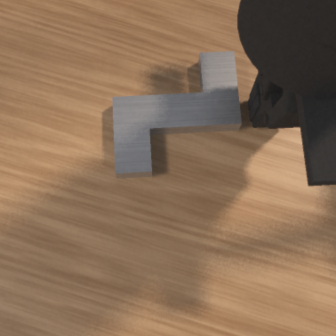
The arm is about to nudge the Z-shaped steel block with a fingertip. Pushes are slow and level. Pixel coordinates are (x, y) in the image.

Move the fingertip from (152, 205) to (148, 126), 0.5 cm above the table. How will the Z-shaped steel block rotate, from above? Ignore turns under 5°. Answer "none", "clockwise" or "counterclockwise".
clockwise
